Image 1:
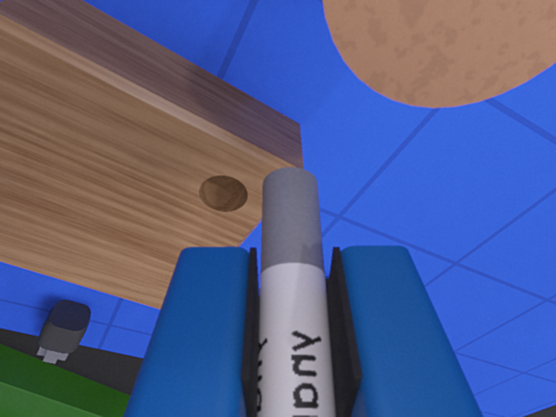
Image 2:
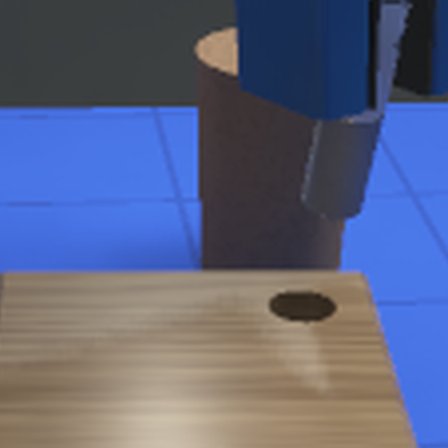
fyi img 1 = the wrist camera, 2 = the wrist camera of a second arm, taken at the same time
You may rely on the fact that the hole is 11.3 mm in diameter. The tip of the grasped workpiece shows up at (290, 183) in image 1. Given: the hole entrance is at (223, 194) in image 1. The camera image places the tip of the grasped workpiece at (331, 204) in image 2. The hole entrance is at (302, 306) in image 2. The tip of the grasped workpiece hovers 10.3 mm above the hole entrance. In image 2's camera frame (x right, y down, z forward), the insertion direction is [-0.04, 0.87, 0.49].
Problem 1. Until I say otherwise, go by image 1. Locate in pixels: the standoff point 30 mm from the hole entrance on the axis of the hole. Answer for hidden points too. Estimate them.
(206, 307)
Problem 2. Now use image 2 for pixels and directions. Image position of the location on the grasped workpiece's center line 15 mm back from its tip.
(348, 128)
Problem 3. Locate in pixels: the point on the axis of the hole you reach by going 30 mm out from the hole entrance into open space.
(311, 134)
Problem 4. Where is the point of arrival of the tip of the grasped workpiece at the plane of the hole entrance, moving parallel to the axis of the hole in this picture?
(328, 258)
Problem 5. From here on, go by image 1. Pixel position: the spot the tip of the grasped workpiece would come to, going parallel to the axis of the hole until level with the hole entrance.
(288, 152)
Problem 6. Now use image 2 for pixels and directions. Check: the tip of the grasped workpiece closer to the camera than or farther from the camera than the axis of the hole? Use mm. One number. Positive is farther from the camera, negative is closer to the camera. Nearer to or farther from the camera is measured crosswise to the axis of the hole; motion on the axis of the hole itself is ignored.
18.6
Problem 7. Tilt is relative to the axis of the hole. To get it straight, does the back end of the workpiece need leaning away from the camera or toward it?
Away from the camera
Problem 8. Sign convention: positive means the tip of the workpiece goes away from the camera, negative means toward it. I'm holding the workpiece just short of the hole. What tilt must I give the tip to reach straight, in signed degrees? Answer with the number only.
-9
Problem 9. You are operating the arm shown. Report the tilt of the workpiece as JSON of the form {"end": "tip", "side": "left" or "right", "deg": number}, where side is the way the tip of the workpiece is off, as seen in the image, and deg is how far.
{"end": "tip", "side": "left", "deg": 8}
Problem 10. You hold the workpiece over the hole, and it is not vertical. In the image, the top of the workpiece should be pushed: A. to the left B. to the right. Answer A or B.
A
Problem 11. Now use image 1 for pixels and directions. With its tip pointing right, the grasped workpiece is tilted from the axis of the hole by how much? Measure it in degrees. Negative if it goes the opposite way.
-1
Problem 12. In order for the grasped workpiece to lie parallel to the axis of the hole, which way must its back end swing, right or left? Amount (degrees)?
Left, 1°
